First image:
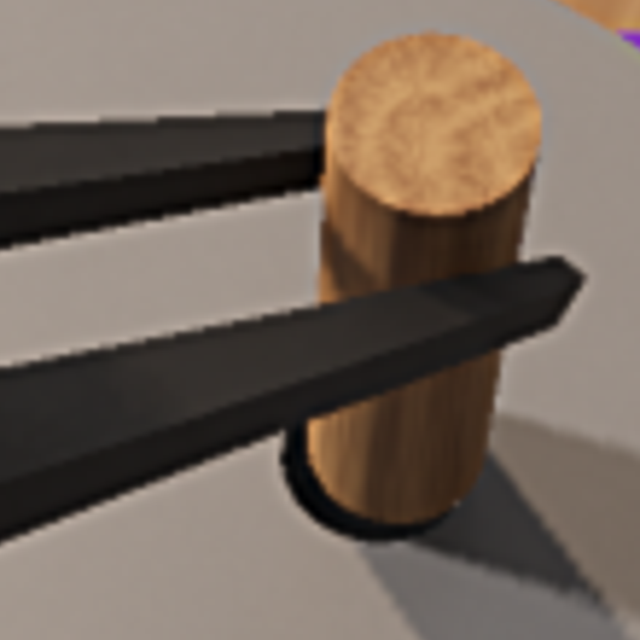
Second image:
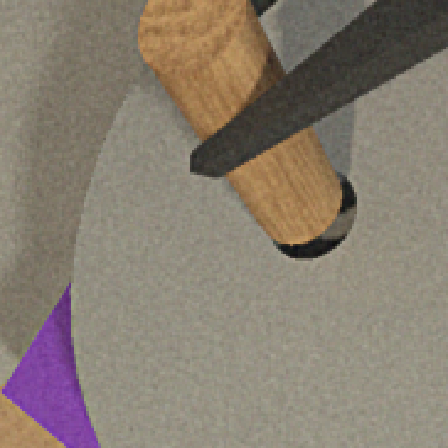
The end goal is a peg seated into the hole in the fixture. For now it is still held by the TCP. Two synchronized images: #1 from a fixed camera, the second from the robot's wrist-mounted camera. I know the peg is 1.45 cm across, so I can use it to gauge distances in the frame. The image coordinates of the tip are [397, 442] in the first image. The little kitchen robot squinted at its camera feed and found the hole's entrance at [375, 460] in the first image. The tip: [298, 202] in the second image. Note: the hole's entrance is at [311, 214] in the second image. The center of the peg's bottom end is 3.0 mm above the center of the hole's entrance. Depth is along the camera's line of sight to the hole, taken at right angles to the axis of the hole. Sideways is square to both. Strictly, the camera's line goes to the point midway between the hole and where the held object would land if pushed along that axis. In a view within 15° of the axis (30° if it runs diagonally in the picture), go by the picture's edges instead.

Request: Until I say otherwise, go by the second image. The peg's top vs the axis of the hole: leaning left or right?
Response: right

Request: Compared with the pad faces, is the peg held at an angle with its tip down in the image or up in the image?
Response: down

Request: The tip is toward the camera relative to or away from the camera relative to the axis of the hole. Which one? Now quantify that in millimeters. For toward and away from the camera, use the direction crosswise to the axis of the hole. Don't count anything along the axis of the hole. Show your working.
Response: The second image: tip at [298, 202], hole at [311, 214]
The first image: tip at [397, 442], hole at [375, 460]
Let g be the gap along the axis, d the offset away from the second image's camera, and s the offset to the right in the second image
s ≈ -0.4 mm
In the second image it looks 2.9 mm out along the axis: 0.51 g + 0.86 d = 2.9
In the first image it looks 1.7 mm out along the axis: 0.51 g - 0.12 d - 0.85 s = 1.7
Solving: g = 3.0 mm, d = 1.6 mm
Final answer: away, 1.6 mm
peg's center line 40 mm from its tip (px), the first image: [426, 191]
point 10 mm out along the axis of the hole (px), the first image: [384, 396]
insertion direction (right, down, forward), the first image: [-0.01, 0.54, 0.84]
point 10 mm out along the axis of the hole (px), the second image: [290, 189]
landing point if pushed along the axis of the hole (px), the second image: [304, 209]
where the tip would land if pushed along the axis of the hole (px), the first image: [394, 461]

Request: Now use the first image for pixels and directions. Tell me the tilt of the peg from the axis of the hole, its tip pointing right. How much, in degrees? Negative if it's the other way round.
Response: 1
